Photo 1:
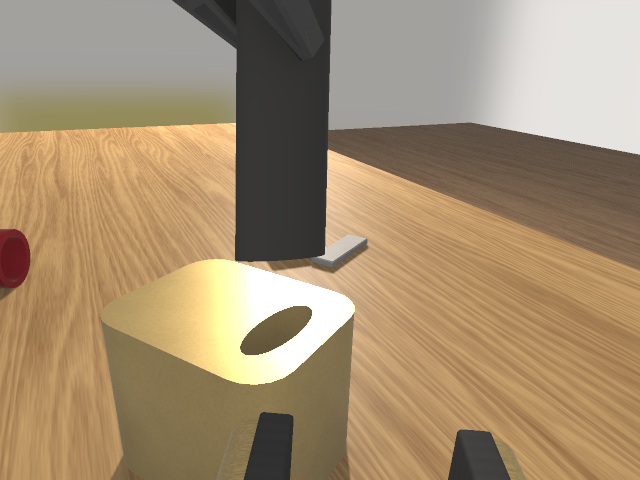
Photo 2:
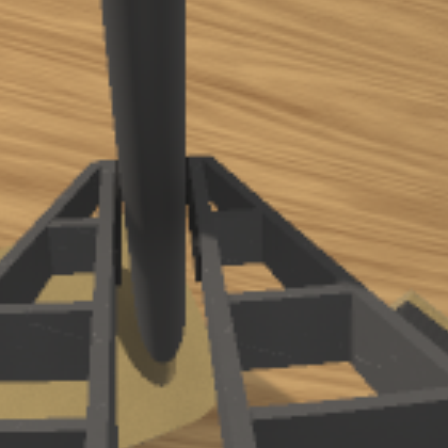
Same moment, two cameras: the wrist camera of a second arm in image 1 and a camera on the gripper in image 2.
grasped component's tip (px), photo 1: [282, 256]
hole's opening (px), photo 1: [278, 328]
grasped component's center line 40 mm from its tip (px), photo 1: [285, 97]
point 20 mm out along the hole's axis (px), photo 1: [278, 260]
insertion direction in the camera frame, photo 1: [-0.03, 0.93, 0.37]
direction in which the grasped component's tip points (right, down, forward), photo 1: [-0.02, 0.99, 0.10]
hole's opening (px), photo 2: [141, 326]
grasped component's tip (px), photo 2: [160, 301]
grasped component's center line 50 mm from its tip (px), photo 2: [153, 188]
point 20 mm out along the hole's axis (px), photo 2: [159, 308]
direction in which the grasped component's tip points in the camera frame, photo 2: [-0.03, 0.62, 0.78]
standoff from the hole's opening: 20.8 mm
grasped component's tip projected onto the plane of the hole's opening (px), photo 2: [141, 320]
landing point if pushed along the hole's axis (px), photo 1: [283, 326]
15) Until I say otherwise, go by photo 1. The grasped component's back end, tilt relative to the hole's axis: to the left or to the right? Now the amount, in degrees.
right, 1°
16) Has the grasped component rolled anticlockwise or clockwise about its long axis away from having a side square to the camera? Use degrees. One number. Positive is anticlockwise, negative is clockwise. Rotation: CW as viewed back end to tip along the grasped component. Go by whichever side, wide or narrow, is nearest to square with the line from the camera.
35
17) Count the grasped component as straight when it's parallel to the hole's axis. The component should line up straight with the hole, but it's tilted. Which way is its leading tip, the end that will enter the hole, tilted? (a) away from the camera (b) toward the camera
b
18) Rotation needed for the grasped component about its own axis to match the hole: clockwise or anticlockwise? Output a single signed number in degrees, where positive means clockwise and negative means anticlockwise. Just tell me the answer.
-20
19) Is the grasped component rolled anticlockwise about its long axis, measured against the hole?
no
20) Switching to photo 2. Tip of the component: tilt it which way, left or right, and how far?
13° to the left
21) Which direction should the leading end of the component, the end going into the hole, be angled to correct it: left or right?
left
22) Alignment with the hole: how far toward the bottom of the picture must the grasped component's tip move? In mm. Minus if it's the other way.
1.4
